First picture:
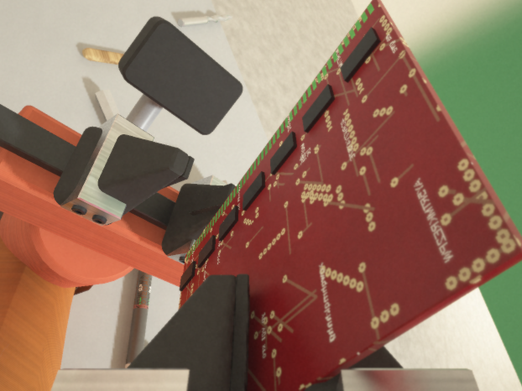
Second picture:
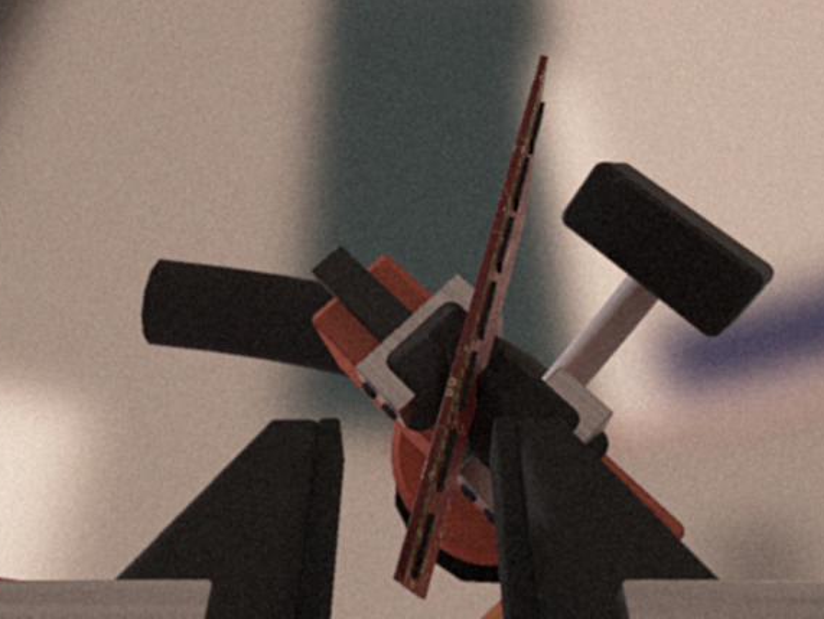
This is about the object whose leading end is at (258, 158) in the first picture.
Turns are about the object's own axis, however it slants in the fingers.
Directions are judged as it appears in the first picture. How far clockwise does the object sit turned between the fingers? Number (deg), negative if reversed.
30

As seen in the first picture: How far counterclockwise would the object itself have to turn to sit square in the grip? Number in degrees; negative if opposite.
30

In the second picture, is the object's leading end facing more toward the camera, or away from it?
Toward

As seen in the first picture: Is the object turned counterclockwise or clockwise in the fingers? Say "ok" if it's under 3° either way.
Clockwise

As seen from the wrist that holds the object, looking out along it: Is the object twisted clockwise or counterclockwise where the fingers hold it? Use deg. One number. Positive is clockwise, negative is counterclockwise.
30
